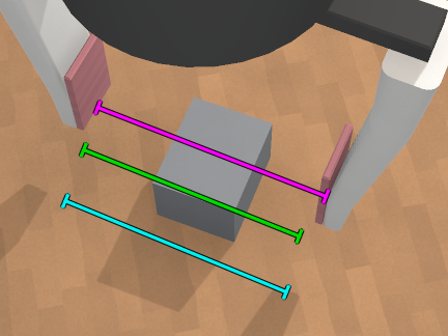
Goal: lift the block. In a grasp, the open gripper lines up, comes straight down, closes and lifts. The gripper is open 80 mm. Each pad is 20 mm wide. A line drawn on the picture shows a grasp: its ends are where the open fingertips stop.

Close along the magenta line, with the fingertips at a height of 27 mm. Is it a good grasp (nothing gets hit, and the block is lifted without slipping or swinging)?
No.
